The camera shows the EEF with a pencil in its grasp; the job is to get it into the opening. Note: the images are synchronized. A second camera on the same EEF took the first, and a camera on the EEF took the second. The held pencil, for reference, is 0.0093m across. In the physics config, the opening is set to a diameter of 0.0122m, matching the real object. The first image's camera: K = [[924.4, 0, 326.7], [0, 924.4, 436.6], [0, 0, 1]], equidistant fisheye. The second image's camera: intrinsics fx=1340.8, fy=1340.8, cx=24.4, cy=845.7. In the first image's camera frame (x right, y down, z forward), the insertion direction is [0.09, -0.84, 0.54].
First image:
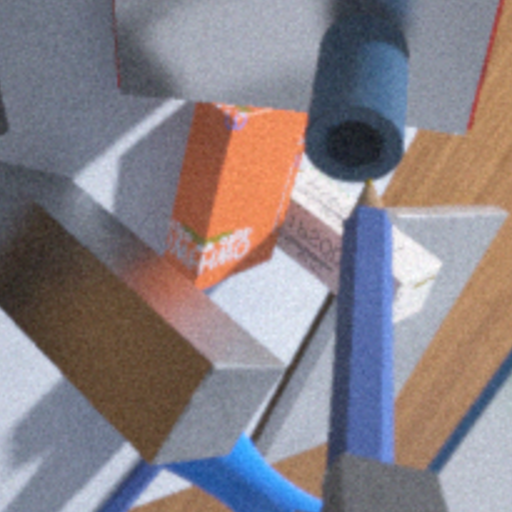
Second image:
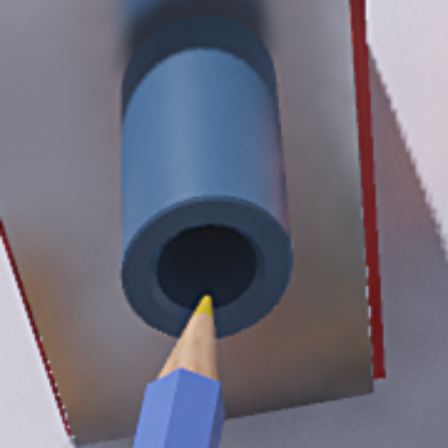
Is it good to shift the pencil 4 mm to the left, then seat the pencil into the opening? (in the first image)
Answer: Not yet. Swing the pencil's back end 9.9° away from the viewer, pivoting on its leading end. Then make that move, and push it straight in.
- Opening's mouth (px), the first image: (353, 147)
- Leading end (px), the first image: (369, 180)
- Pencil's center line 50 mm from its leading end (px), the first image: (363, 350)
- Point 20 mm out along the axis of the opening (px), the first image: (346, 214)
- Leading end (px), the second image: (207, 299)
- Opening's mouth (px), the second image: (206, 274)
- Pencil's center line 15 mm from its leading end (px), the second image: (187, 394)
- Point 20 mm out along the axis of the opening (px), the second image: (212, 393)
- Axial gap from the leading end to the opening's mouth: 9 mm
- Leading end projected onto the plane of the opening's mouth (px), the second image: (204, 247)
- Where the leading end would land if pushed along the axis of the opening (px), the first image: (371, 150)
